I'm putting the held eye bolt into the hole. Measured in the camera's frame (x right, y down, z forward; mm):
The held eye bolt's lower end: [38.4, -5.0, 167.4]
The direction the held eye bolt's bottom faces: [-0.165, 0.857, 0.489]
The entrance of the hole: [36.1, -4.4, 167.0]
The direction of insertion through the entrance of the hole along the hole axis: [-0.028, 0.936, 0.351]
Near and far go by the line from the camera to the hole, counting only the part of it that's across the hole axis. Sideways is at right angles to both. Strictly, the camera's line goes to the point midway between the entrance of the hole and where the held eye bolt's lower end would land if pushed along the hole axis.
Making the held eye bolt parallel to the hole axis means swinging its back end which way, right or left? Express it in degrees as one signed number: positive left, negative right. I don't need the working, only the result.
9.8
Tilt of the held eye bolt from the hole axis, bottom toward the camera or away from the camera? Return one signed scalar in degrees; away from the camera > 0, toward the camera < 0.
6.9
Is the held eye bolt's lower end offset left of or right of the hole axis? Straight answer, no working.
right
